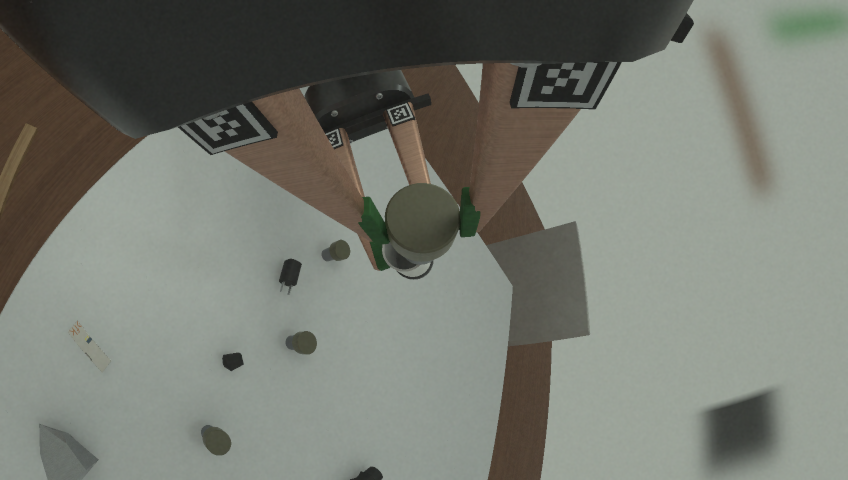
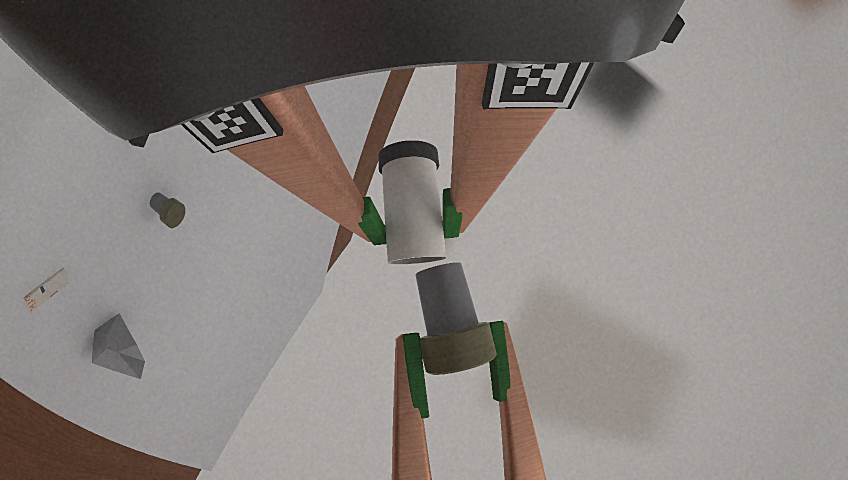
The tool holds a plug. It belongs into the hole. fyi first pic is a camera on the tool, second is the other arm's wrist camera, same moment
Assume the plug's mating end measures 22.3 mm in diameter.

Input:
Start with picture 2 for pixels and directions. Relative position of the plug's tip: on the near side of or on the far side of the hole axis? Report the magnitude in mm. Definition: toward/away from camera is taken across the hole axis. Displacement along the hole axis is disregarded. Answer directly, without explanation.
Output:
2.2 mm to the far side
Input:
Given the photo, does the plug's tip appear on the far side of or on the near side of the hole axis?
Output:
far side
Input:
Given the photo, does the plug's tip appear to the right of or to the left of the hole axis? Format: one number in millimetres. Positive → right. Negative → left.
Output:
+9.0
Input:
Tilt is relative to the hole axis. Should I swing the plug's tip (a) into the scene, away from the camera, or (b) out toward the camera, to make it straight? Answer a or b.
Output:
b
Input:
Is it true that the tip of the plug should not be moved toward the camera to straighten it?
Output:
No
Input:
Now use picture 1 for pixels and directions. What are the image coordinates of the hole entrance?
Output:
(404, 248)
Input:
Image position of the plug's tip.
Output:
(420, 245)
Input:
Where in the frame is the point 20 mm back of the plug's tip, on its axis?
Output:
(421, 233)
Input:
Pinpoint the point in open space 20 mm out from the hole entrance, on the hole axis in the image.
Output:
(399, 242)
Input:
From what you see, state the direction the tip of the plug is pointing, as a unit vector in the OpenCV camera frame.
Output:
[-0.04, 0.30, 0.95]
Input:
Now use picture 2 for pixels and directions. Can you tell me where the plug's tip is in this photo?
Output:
(438, 269)
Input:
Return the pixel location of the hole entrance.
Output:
(416, 260)
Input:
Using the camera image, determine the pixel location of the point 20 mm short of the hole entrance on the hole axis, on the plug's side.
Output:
(421, 306)
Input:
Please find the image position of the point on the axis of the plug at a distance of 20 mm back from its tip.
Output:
(449, 313)
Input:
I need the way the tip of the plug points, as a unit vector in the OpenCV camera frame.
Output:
[-0.23, -0.94, 0.25]
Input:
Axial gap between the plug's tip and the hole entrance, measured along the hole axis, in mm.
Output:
4.4 mm
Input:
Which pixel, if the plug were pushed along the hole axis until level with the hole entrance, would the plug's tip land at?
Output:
(437, 259)
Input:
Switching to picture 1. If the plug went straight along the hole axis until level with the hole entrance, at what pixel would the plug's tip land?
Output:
(421, 247)
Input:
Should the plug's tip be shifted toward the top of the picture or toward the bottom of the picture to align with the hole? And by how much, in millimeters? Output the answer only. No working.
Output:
0.8 mm down
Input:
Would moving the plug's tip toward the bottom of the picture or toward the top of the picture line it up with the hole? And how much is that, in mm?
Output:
0.8 mm down
